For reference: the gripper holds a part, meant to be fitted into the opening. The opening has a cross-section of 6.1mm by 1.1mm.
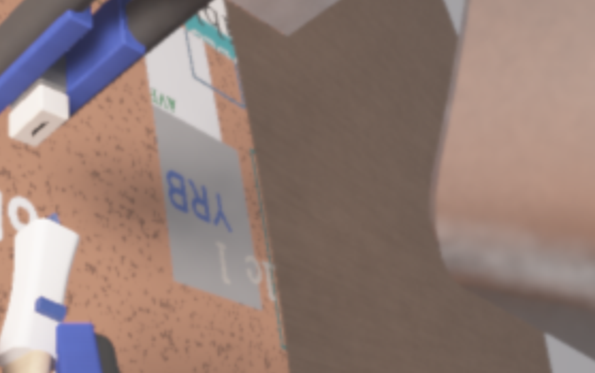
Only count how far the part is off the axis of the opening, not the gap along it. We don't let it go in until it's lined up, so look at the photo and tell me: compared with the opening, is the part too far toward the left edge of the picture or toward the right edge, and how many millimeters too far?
Toward the right edge, 1.8 mm

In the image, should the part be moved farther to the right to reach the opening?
No

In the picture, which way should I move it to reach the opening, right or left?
left

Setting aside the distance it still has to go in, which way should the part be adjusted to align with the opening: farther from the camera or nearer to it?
Farther

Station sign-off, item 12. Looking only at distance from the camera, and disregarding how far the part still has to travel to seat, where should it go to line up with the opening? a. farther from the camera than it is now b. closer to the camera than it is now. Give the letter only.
a

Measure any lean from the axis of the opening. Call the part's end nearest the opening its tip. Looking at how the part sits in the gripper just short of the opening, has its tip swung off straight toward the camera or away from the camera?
Its tip has swung 6° away from the camera.

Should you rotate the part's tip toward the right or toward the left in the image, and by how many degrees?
Toward the left, 9°

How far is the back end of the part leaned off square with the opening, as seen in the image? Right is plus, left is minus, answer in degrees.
-9°

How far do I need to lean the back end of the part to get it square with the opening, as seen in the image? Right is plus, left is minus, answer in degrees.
9°
